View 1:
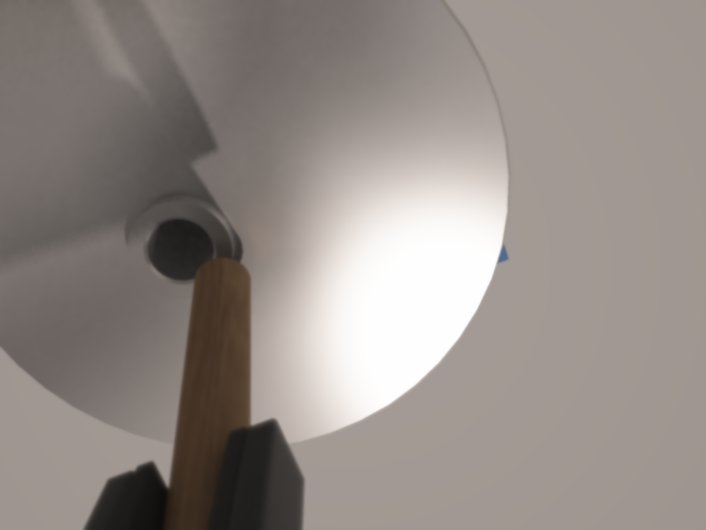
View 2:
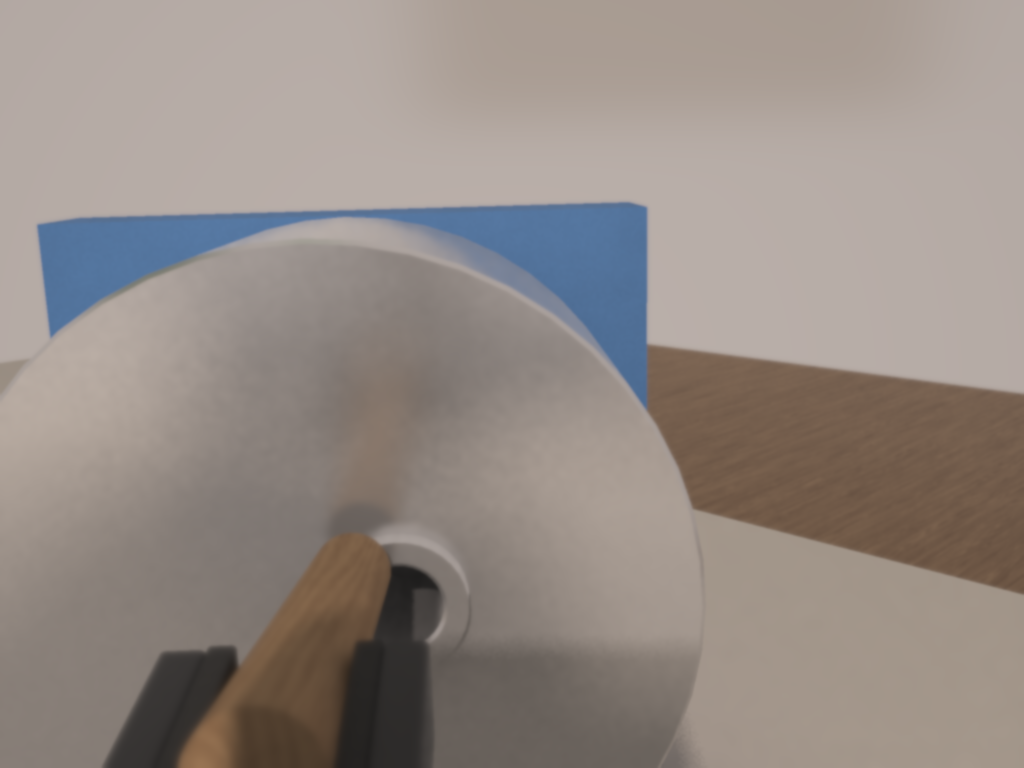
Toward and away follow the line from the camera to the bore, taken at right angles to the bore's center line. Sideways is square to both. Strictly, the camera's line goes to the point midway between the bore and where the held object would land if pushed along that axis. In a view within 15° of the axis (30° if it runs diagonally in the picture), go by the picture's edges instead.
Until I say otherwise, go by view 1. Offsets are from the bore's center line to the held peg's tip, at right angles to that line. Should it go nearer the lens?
Yes

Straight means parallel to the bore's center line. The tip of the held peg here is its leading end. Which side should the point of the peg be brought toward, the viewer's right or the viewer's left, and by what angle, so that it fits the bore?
The viewer's right, 6°

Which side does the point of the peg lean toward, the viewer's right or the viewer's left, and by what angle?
The viewer's left, 6°

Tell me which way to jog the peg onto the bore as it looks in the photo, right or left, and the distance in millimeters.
Left, 9 millimeters

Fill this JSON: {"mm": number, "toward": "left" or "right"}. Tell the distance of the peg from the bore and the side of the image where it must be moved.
{"mm": 9, "toward": "left"}

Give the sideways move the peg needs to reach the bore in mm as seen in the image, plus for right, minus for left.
-9 mm

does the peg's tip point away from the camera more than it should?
no

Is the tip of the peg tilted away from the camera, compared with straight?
No
